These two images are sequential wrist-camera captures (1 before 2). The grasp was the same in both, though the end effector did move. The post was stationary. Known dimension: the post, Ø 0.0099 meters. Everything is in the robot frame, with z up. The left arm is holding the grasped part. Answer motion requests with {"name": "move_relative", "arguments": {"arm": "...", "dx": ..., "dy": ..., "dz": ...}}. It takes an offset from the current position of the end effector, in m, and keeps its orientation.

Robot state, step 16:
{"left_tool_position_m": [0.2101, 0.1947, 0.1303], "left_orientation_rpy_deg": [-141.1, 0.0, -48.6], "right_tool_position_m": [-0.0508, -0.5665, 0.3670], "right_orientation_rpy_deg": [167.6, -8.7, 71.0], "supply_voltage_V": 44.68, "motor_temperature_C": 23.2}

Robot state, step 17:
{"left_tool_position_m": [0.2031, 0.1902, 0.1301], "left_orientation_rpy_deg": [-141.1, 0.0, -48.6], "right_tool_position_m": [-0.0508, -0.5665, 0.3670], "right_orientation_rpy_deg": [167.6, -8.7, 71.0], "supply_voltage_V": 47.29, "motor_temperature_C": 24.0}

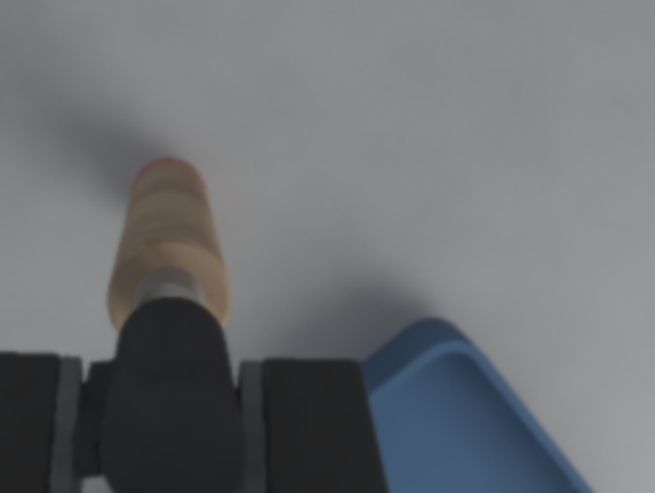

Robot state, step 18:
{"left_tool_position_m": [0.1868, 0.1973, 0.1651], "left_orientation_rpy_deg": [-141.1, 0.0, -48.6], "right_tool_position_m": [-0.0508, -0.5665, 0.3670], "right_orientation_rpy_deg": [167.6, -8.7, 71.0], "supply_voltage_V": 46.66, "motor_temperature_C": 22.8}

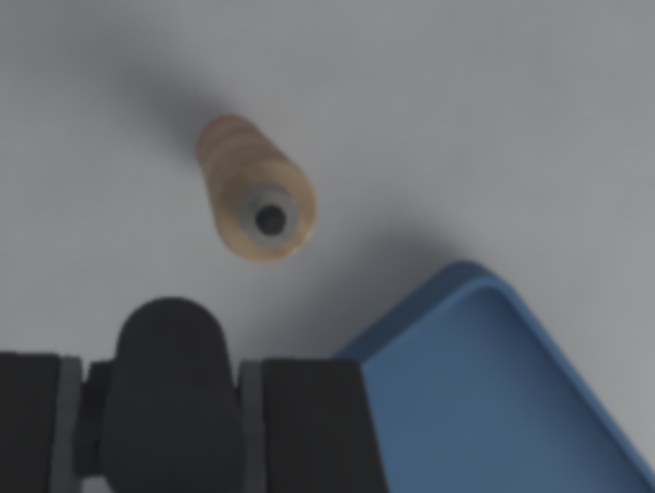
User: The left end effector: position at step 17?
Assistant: [0.2031, 0.1902, 0.1301]
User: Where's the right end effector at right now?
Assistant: [-0.0508, -0.5665, 0.3670]
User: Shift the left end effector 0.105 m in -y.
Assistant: {"name": "move_relative", "arguments": {"arm": "left", "dx": 0.0000, "dy": -0.1050, "dz": 0.0000}}
